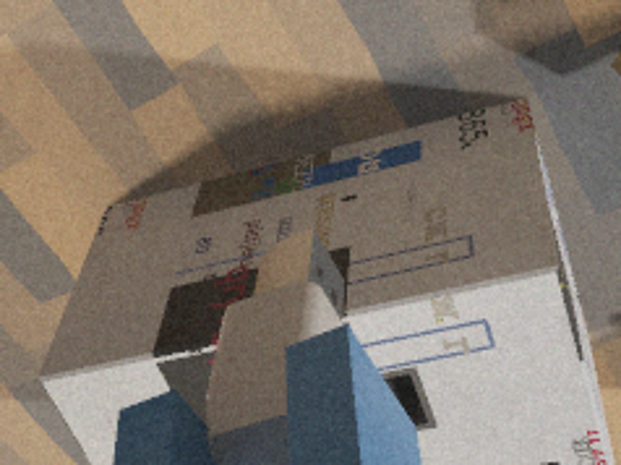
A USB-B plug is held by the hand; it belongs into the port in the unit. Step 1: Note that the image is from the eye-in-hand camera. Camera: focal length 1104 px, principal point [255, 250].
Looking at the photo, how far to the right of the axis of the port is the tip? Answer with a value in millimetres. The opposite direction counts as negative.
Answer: -12
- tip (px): [300, 264]
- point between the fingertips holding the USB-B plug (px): [268, 406]
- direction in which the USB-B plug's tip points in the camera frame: [0.11, -0.58, 0.81]
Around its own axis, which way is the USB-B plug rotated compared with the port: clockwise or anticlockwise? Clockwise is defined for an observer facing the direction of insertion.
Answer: anticlockwise
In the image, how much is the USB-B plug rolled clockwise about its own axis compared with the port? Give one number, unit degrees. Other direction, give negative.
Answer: -8
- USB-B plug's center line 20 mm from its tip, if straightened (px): [285, 384]
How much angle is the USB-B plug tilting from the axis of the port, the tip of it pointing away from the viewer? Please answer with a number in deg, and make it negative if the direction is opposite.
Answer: 0
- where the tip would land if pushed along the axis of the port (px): [301, 256]
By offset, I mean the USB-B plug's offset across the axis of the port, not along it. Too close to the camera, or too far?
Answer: Too close.
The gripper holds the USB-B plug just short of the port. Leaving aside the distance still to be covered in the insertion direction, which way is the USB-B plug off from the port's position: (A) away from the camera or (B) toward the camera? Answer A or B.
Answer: B
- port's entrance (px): [388, 404]
